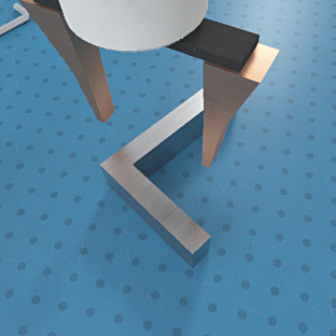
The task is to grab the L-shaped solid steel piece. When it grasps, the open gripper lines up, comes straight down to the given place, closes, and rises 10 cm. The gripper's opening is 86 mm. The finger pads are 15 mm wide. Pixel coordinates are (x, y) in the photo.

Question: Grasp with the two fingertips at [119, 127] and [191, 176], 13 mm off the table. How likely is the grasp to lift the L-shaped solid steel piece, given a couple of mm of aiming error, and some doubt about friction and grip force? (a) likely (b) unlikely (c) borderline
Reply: a
